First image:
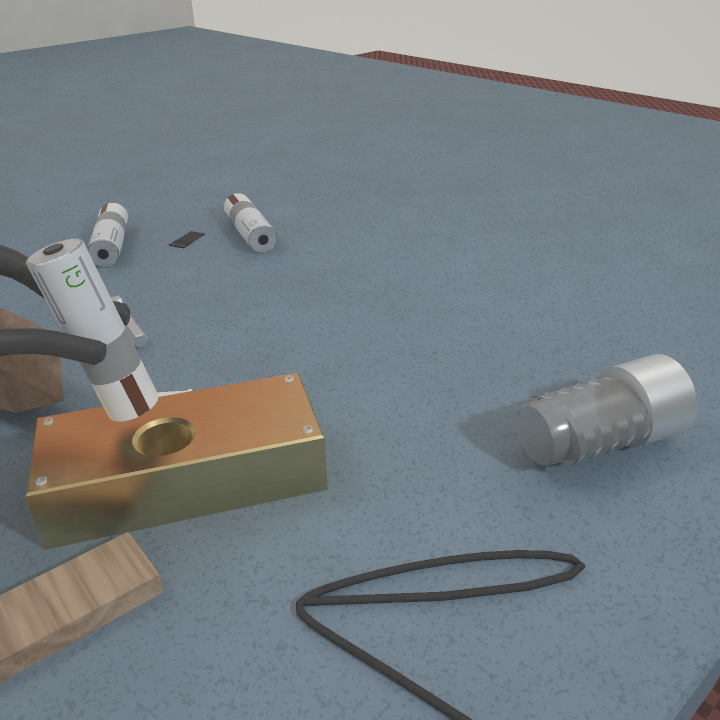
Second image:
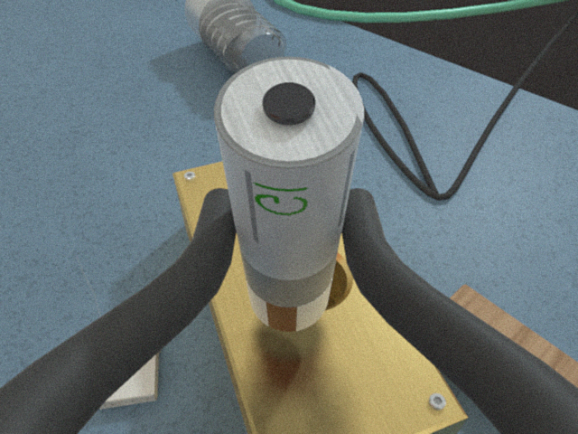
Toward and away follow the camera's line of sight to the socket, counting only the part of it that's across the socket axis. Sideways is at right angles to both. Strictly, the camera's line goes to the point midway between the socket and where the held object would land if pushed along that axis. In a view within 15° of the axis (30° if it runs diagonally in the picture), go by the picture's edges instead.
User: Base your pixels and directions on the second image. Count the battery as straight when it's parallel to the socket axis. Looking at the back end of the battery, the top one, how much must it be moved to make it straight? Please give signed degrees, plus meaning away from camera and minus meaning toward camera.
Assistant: +13°

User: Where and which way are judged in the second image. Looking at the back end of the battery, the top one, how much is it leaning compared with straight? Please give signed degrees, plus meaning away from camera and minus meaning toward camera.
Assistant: -13°

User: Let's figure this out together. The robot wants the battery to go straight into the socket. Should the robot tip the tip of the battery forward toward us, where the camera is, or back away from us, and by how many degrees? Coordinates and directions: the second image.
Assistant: Forward toward us, 13 degrees.

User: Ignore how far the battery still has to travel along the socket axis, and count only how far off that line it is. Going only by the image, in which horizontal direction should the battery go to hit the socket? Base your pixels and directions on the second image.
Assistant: Rightward

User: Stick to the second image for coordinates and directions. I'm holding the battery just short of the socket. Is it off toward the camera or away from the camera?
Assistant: It's off toward the camera.
